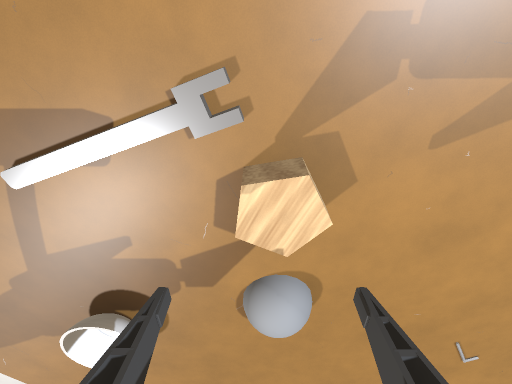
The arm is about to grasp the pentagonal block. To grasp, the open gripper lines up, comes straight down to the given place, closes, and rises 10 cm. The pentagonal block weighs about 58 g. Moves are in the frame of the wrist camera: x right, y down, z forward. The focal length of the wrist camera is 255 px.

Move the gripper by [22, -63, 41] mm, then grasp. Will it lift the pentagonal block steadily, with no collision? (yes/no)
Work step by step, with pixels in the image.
Open fingertips: [222, 179] and [363, 178]
Their height above the table: 16 mm
Way in: clear.
The fingers overlap it by 14 mm from their tips.
Width at the pads: 48 mm
Once gripped, the pads press on it about 20° from head-on.
Weight: about 58 g
Center of mass: [279, 206], 25 mm horizontally from the middle of where it's gripped
The pads can hold that.
Answer: yes

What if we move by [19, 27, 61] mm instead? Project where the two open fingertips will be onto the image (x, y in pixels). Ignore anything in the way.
[221, 295] and [348, 296]

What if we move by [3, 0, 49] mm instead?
[197, 265] and [332, 266]

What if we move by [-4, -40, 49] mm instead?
[187, 210] and [322, 210]

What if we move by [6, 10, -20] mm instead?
[169, 331] and [385, 331]

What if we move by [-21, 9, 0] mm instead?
[130, 309] and [314, 310]
